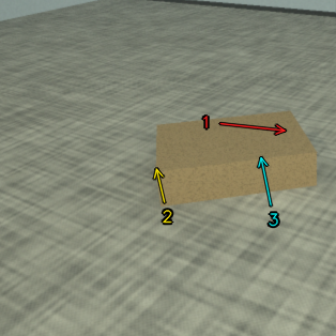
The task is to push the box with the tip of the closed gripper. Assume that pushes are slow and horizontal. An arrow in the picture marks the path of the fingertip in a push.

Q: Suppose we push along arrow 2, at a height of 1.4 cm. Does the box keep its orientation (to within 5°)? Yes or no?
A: No
